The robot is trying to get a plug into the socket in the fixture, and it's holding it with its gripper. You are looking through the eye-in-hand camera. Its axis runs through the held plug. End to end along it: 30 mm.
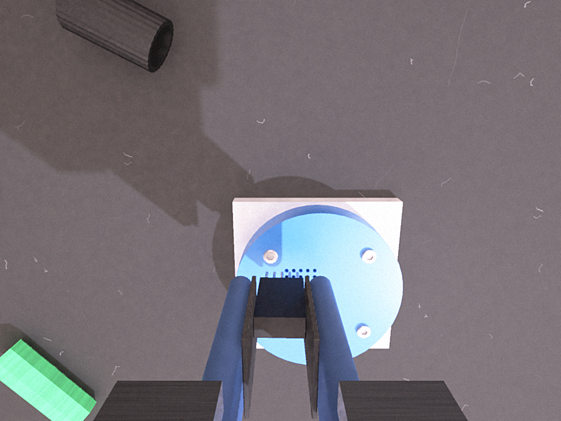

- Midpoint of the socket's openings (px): (300, 273)
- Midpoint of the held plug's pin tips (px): (282, 276)
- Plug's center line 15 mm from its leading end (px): (281, 299)
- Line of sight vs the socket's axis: 26 degrees
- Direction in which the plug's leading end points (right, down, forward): [0.03, -0.27, 0.96]
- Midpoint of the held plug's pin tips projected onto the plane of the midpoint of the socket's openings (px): (282, 265)
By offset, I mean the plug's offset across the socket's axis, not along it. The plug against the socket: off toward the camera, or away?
toward the camera
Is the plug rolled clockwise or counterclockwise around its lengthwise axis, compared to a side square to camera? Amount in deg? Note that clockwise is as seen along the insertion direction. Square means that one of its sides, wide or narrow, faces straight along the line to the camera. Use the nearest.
3 degrees counterclockwise
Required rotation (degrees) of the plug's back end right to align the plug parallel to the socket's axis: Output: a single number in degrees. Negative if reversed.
2
